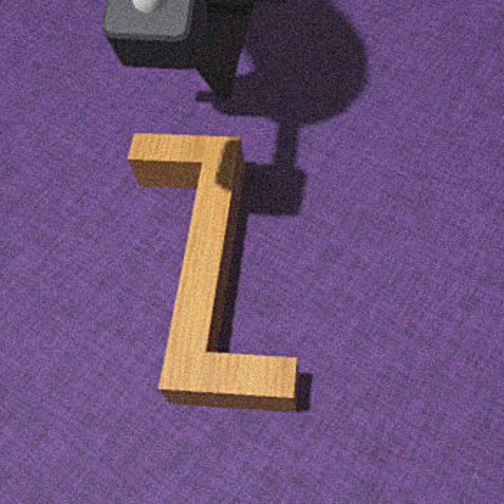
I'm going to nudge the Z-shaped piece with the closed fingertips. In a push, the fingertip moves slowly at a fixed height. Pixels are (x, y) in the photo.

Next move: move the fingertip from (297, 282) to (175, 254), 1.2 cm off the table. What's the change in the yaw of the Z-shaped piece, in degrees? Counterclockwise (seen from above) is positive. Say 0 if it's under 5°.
0
